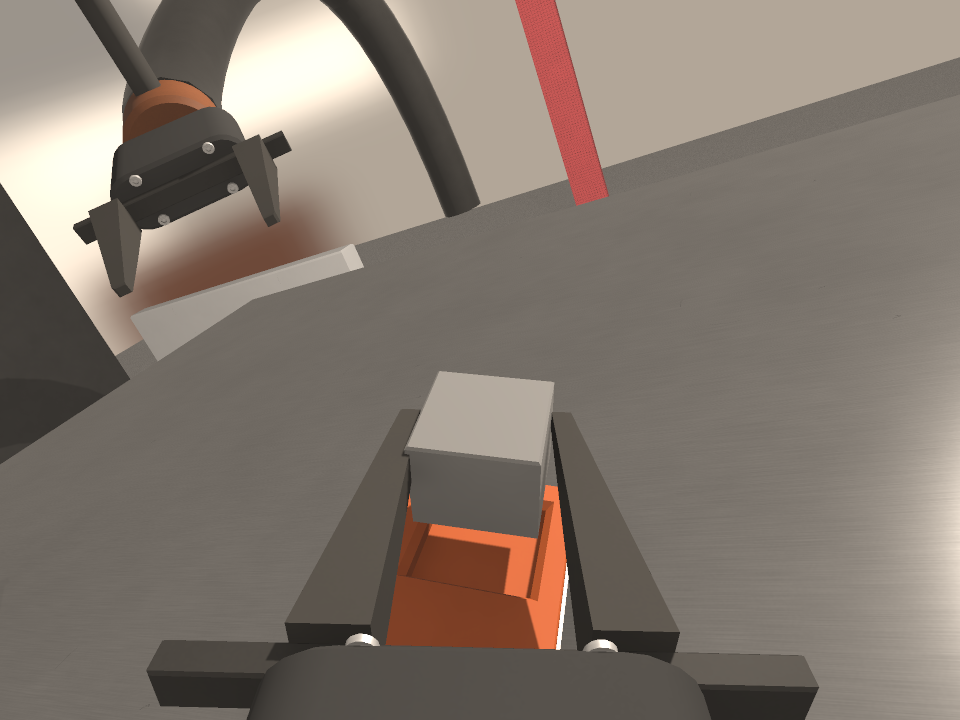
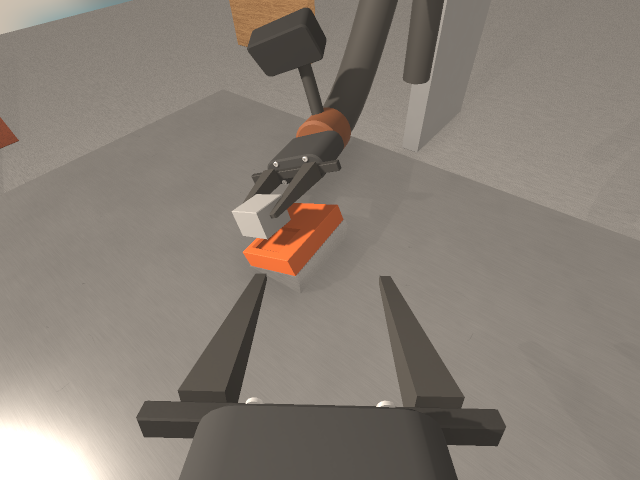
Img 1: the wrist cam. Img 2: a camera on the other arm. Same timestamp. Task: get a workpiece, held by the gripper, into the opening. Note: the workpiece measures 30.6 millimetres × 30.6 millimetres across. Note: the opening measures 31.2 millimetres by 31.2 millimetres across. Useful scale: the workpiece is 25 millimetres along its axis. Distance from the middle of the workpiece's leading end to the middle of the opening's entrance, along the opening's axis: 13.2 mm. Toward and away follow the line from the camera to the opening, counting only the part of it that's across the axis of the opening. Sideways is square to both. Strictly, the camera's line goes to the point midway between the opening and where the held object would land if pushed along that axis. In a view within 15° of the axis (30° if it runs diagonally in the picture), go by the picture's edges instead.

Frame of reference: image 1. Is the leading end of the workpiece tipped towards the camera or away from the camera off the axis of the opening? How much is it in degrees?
away, 6°
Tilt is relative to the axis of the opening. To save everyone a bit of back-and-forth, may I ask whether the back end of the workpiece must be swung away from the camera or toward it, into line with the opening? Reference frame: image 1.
Away
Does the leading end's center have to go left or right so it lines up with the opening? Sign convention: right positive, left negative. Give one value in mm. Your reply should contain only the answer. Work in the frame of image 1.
-1.2
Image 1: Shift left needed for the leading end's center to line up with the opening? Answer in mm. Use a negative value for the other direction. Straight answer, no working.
1.2
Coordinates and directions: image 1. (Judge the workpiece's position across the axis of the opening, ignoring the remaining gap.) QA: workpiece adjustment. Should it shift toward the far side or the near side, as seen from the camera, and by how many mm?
Near side, 4.6 mm
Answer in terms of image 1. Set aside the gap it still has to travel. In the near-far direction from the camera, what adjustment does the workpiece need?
Move it nearer the camera.
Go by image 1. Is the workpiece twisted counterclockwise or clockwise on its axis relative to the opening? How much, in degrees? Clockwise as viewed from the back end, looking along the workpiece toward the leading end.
counterclockwise, 1°
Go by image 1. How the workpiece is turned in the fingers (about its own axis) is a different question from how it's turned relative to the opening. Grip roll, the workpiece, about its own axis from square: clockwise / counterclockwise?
clockwise
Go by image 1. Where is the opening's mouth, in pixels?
x=480, y=535
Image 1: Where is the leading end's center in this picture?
x=486, y=485
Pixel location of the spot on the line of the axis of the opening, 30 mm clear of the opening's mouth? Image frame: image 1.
x=482, y=443
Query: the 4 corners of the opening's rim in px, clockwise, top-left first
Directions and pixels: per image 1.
x=439, y=488, x=546, y=505, x=530, y=592, x=405, y=569
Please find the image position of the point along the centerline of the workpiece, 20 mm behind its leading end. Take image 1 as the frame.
x=484, y=427
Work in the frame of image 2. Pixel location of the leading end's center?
x=267, y=228
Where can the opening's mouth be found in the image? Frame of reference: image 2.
x=277, y=236
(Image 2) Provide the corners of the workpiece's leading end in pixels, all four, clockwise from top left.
x=244, y=236, x=266, y=218, x=290, y=220, x=267, y=239
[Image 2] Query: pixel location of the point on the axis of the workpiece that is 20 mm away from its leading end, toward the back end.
x=258, y=207
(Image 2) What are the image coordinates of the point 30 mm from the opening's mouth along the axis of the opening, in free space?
x=262, y=209
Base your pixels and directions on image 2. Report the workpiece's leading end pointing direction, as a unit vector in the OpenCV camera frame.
[0.28, 0.82, 0.50]
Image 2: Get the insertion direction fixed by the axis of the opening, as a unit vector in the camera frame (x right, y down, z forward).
[0.35, 0.76, 0.55]
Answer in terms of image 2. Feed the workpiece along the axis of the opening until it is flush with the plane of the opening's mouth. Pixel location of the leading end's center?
x=273, y=240
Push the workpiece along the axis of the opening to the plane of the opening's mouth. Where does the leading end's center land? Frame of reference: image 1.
x=485, y=523
